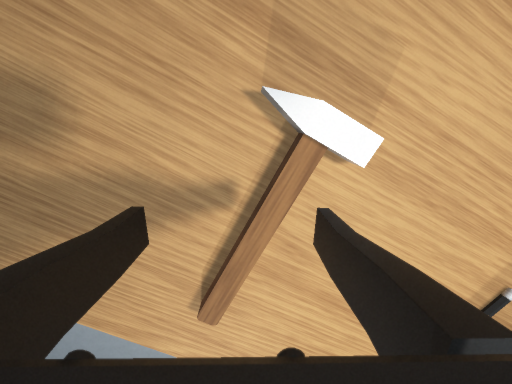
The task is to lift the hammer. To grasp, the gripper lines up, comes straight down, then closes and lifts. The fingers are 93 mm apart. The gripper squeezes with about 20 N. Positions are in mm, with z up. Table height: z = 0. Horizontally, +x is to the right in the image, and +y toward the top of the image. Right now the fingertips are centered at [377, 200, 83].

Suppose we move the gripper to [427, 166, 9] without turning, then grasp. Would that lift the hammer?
No.

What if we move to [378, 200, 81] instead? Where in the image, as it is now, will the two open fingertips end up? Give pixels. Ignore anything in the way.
[150, 223] and [315, 224]
